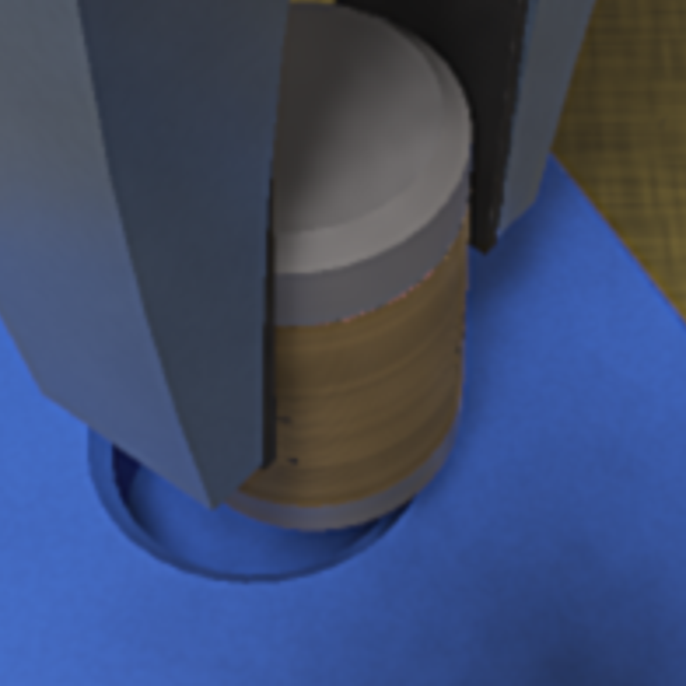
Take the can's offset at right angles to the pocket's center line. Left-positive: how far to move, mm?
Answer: 5.5 mm
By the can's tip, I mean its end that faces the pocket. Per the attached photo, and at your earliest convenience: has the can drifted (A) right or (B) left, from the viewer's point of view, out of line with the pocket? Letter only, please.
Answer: A
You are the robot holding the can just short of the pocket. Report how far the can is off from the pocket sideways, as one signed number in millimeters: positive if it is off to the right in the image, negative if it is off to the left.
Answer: +5.5 mm
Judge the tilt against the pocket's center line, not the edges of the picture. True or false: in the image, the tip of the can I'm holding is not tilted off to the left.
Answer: True
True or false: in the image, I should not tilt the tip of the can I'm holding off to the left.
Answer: False
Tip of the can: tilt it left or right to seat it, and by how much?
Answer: Left by 2°
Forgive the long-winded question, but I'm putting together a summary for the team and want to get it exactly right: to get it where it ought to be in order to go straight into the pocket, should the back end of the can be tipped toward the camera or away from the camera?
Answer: Away
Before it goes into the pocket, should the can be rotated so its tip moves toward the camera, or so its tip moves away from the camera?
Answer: It should be rotated so its tip moves toward the camera.
